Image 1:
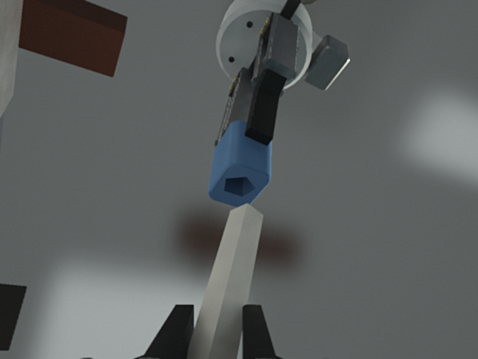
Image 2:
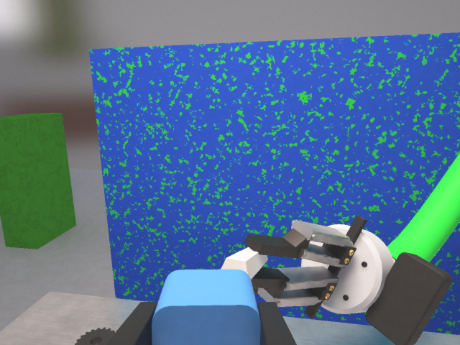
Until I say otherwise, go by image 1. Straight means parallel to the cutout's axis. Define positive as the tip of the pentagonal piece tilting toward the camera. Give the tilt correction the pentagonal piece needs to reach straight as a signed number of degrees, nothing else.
18.0
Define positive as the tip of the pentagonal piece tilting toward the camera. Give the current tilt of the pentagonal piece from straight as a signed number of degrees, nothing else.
-18.0
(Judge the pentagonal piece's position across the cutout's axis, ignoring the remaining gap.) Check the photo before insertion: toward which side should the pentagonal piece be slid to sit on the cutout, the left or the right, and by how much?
The left, 5 mm
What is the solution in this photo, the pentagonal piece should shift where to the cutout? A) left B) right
A
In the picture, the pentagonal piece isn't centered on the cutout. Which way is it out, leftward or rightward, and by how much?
Rightward, 5 mm
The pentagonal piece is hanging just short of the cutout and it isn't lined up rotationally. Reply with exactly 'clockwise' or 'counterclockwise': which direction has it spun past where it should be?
counterclockwise
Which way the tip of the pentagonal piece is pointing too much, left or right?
It points too much to the right.
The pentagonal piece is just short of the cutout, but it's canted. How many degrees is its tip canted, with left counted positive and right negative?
-7.0°
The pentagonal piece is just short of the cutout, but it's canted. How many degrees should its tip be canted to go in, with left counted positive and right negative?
+7.0°
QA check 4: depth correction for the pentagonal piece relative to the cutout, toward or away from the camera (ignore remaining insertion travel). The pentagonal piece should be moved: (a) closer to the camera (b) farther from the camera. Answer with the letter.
b
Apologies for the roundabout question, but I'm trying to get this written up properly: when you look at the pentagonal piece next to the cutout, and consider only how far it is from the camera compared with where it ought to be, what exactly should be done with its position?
Move it farther from the camera
